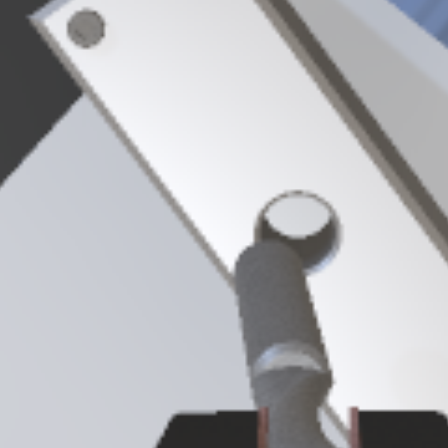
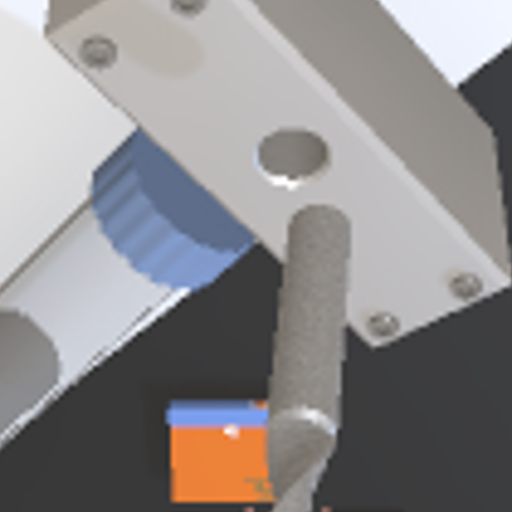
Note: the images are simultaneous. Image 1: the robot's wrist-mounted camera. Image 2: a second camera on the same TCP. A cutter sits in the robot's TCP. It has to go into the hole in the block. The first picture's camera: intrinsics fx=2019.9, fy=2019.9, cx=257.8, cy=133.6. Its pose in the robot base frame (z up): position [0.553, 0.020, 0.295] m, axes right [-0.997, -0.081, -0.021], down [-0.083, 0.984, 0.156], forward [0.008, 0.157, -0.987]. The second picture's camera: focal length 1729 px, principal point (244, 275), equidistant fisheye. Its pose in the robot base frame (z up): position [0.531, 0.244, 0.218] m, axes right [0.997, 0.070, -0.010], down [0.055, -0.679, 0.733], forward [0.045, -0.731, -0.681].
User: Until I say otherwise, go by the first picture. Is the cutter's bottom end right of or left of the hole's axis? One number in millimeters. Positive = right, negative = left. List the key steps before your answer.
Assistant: Leading end at (267, 271), hole at (297, 234)
Gap along the axis ≈ 15.0 mm
Pushed straight in, it lands at (269, 246)
Its miss has a component of 28.1 px left
Scale that way ≈ 7.65 px/mm
Offset = 28.1 / 7.65 = 3.7 mm
Answer: -3.7
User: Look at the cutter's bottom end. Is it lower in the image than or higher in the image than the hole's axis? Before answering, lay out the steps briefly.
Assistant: Leading end at (267, 271), hole at (297, 234)
Gap along the axis ≈ 15.0 mm
Pushed straight in, it lands at (269, 246)
Its miss has a component of 12.0 px down in the image
Scale that way ≈ 7.49 px/mm
Offset = 12.0 / 7.49 = 1.6 mm
Answer: lower
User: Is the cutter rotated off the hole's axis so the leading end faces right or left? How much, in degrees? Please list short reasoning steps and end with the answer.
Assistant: Leading end at (267, 271)
50 mm back along its center line: (300, 421)
If it were straight, that would be at (259, 384)
The difference has a component of 40.6 px right
At about 10.08 px/mm, that's 40.6 / 10.08 = 4.0 mm
Its back end leans asin(4.0 / 50) = 5° that way, so its leading end points left
Answer: left, 5°
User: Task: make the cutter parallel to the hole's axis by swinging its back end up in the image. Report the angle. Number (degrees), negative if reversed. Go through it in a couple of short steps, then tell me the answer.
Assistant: Leading end at (267, 271)
50 mm back along its center line: (300, 421)
If it were straight, that would be at (259, 384)
The difference has a component of 37.8 px down in the image
At about 9.74 px/mm, that's 37.8 / 9.74 = 3.9 mm
Its back end leans asin(3.9 / 50) = 4° that way, so its leading end points up in the image
Answer: 4
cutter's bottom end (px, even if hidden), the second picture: (320, 224)
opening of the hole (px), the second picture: (292, 158)
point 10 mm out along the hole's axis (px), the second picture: (293, 207)
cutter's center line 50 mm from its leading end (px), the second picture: (294, 505)
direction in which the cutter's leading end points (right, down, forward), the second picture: [0.09, -0.68, 0.73]
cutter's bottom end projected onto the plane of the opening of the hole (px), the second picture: (318, 149)
